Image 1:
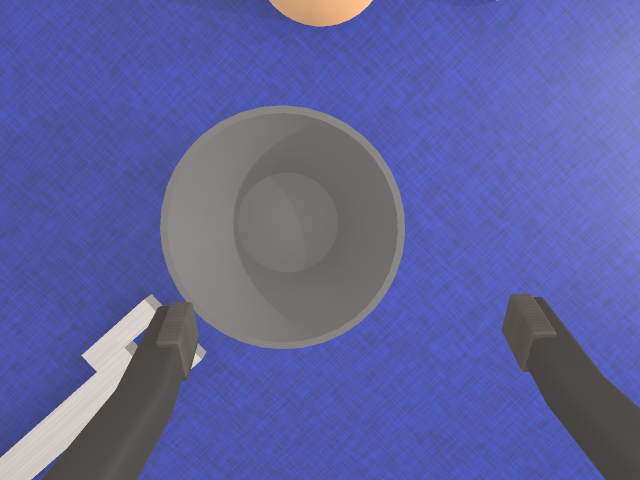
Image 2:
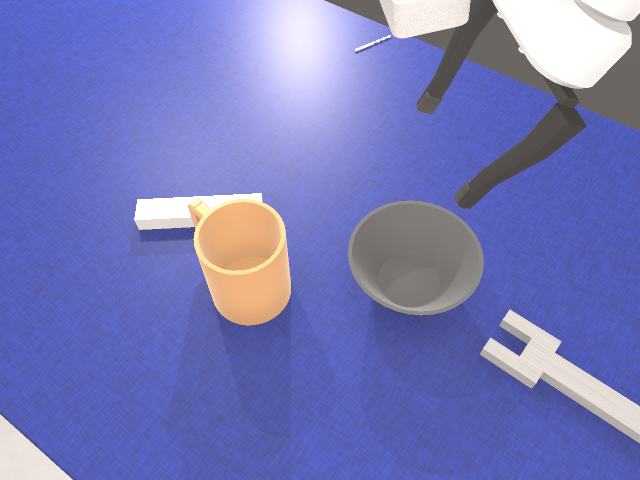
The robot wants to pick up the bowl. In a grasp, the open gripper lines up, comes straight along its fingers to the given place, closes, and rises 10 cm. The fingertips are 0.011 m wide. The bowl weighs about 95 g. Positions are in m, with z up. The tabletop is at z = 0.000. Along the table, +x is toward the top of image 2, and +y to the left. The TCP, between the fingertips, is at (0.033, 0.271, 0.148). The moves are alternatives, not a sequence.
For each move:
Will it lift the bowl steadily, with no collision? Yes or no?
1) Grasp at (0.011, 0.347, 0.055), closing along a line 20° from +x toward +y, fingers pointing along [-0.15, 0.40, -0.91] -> No
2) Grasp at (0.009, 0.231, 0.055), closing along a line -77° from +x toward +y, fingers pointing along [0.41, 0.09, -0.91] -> No
